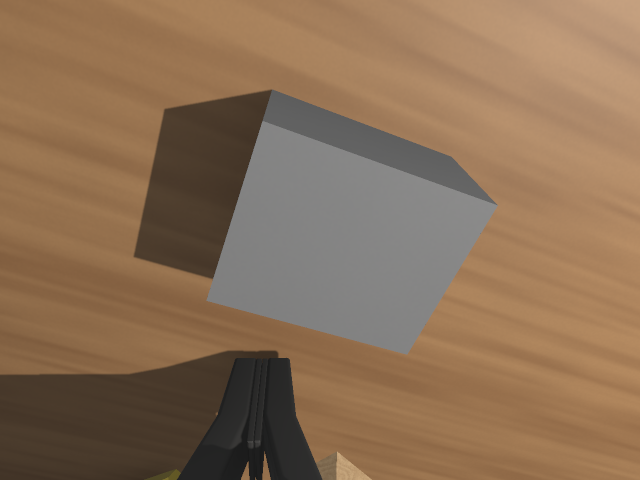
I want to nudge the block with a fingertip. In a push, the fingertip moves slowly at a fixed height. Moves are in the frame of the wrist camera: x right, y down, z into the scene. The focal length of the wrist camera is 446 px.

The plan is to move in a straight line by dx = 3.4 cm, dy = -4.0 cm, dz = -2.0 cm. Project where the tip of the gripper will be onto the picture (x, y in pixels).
[386, 242]

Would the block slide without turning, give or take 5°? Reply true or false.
false

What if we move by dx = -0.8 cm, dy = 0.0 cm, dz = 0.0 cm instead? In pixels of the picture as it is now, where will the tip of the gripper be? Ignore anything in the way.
[237, 377]
